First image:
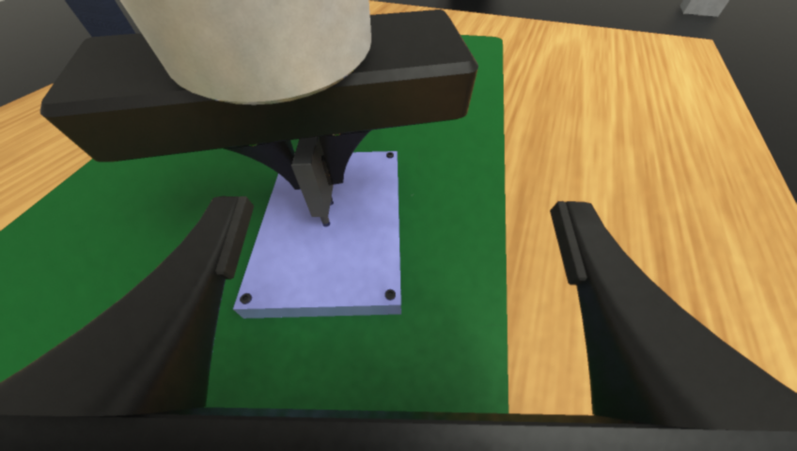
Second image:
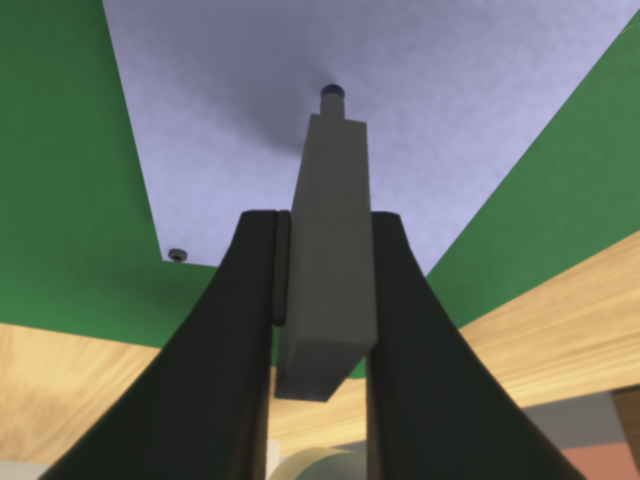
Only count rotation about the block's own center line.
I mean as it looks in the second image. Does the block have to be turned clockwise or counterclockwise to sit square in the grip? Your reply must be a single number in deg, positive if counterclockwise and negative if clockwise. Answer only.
10
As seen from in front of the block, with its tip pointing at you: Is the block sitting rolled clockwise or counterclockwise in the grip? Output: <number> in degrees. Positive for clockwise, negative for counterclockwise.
-10
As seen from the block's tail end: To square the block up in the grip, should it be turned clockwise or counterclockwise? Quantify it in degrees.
10° counterclockwise
